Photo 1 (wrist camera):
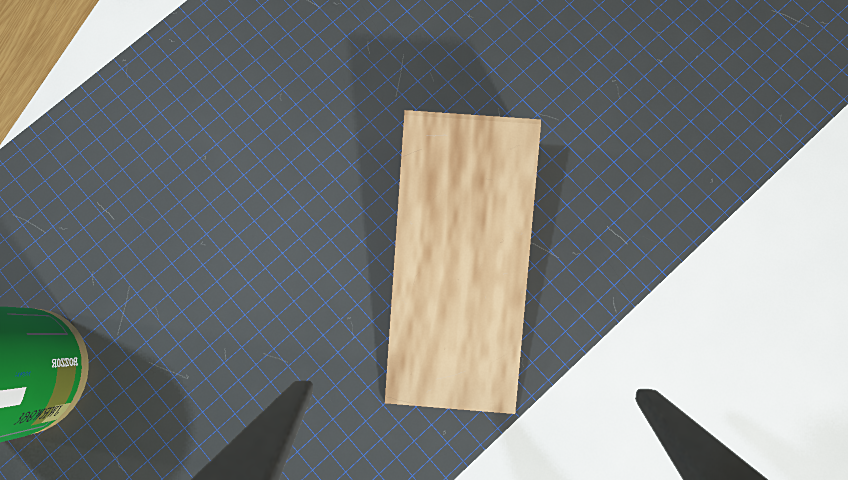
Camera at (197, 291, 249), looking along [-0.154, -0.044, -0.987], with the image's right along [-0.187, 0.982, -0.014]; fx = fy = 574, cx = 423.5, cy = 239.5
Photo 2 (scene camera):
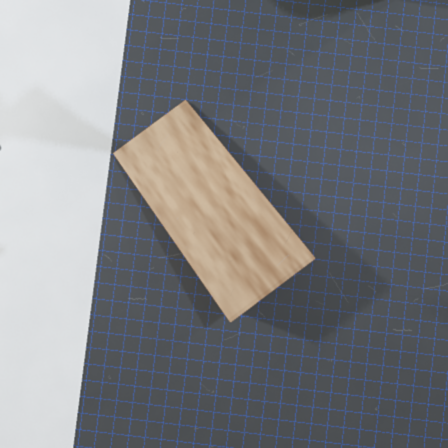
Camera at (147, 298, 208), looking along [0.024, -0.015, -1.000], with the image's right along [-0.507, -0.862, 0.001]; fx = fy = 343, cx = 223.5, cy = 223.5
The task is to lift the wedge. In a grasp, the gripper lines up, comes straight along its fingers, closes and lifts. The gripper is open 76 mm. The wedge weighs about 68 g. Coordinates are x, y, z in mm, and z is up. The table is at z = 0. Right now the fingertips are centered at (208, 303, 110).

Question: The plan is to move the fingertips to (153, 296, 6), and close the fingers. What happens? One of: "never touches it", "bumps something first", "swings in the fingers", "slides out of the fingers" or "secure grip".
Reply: secure grip

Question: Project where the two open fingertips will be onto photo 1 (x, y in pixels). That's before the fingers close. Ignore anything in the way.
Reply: (373, 232) and (550, 236)

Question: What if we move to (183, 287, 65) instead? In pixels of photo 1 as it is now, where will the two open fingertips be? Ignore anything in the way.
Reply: (309, 287) and (545, 292)

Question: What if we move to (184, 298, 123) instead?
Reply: (304, 278) and (649, 285)

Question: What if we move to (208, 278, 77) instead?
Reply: (252, 360) and (511, 366)
